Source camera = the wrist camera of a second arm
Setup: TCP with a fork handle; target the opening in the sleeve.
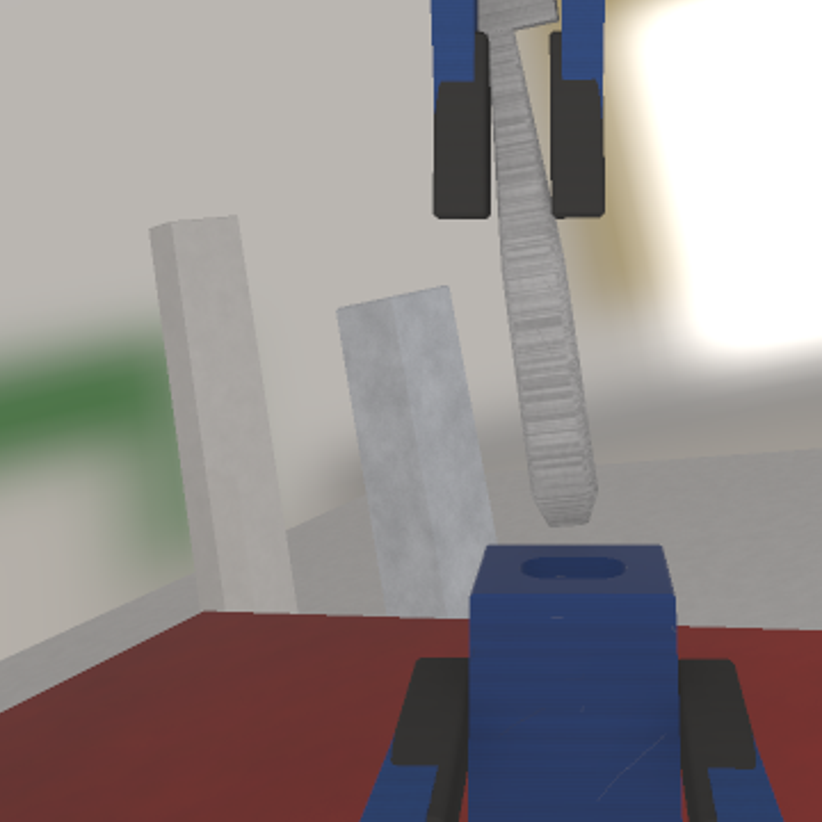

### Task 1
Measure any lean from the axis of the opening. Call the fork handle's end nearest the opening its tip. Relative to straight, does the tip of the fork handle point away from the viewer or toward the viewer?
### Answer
toward

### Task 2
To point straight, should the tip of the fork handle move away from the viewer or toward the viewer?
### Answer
away

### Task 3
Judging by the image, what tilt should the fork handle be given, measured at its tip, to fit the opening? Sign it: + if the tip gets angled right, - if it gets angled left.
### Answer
-7.7°

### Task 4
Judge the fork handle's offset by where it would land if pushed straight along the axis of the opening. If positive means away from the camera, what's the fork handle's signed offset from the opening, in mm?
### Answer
+8.9 mm

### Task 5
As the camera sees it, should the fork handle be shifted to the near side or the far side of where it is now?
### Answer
the near side
